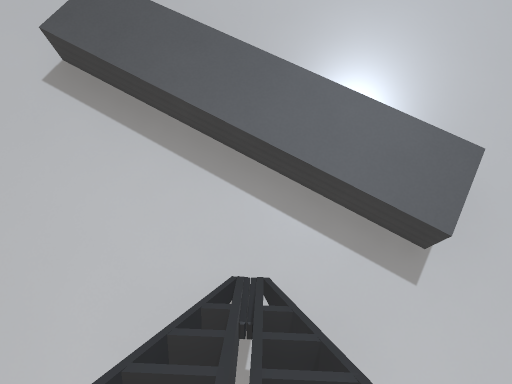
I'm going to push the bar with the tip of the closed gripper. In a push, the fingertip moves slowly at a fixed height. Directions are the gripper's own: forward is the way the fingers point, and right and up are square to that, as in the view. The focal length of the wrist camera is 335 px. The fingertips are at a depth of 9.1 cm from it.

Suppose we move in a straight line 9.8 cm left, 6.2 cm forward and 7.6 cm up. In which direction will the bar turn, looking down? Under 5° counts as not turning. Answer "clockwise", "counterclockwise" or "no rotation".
no rotation
